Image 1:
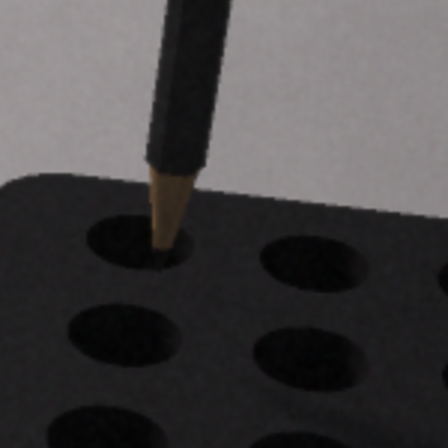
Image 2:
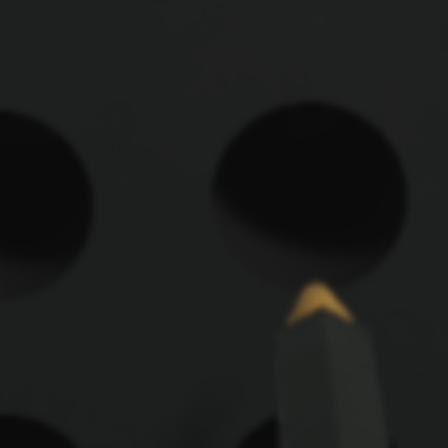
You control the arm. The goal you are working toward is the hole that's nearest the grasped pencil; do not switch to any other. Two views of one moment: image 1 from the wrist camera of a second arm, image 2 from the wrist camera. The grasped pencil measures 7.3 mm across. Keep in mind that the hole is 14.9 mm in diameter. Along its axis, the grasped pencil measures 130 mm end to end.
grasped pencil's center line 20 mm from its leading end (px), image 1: [180, 126]
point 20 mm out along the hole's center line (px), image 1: [144, 197]
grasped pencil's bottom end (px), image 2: [313, 282]
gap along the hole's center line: 10.0 mm
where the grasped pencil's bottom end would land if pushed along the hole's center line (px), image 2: [308, 237]
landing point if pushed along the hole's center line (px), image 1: [148, 338]
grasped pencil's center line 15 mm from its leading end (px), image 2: [322, 356]
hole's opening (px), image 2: [309, 197]
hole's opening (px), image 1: [124, 334]
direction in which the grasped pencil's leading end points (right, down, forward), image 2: [0.00, -0.10, 0.99]

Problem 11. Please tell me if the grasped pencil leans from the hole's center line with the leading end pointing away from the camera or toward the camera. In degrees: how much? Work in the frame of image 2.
0.0°

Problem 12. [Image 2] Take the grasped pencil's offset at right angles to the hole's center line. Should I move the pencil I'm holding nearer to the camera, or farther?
I should move it nearer.

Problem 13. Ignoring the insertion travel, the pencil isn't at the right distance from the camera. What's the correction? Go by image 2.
Bring it closer to the camera.
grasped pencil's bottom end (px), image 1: [158, 271]
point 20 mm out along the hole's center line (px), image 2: [321, 286]
